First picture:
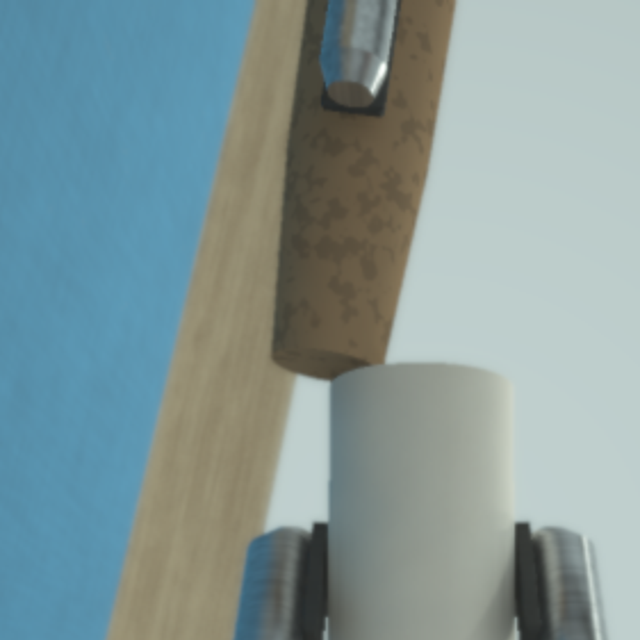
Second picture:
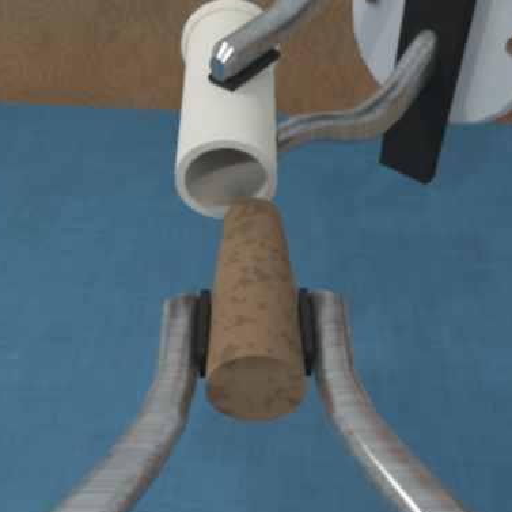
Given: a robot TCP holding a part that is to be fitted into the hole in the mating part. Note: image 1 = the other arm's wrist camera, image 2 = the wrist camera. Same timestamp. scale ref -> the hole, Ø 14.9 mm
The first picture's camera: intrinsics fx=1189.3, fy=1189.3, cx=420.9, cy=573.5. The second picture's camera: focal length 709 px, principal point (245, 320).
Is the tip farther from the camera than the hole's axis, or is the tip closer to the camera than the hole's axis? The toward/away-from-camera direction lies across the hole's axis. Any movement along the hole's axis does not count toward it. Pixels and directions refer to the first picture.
closer
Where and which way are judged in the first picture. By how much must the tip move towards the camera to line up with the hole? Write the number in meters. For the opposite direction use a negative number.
-0.0043
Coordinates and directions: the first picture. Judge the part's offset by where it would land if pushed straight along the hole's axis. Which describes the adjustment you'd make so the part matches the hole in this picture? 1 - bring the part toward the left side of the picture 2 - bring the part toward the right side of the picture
2
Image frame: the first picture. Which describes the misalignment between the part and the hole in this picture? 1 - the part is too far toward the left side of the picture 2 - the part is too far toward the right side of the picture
1
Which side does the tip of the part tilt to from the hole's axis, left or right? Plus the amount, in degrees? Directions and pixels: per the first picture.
left, 7.8°
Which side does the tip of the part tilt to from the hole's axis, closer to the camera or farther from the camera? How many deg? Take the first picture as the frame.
farther, 1.0°
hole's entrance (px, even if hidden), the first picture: (421, 389)
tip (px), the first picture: (326, 366)
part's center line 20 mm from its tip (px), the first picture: (356, 168)
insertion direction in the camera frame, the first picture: [0.00, 0.99, -0.13]
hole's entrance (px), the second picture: (226, 181)
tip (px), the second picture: (253, 221)
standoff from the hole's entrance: 0.0009 m
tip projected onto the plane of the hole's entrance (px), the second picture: (253, 218)
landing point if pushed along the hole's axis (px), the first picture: (326, 375)
